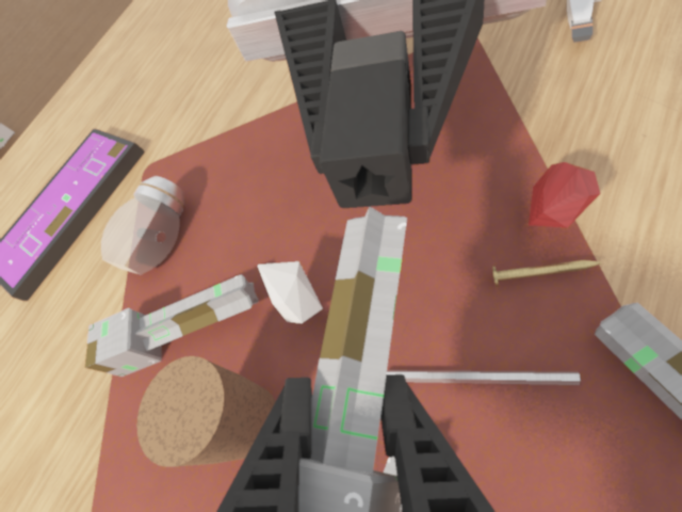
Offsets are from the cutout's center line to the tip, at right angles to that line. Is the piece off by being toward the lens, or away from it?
Toward the lens, 2.7 mm.
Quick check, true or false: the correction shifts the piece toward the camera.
False
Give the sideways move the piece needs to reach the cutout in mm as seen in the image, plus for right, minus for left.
-3.9 mm
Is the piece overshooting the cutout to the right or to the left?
right
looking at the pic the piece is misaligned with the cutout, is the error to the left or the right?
to the right
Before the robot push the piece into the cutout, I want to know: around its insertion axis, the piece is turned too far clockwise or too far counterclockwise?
Too far counterclockwise
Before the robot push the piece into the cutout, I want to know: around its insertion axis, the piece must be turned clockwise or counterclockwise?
Clockwise
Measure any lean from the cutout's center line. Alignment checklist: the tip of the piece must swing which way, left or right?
left
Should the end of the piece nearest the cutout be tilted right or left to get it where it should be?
left
